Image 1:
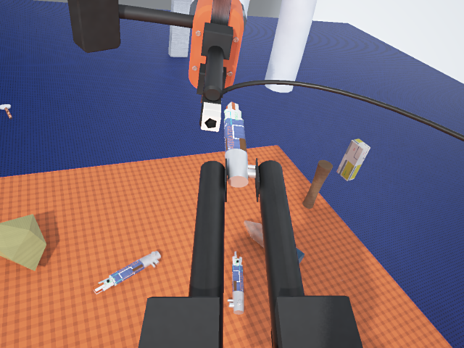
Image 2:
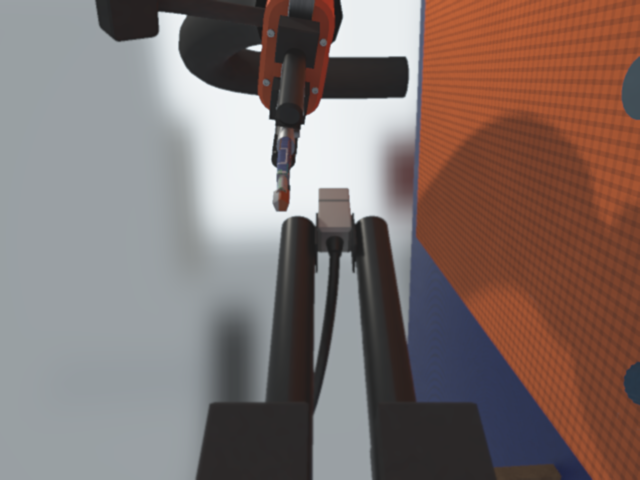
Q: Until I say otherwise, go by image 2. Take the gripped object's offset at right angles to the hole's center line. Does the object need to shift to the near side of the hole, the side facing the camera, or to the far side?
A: near
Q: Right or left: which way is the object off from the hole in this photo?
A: It's off to the left.
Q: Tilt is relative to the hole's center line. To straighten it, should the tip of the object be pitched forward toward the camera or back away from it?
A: The tip should be pitched back away from the camera.
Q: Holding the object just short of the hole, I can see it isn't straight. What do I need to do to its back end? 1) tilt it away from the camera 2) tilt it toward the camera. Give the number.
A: 2
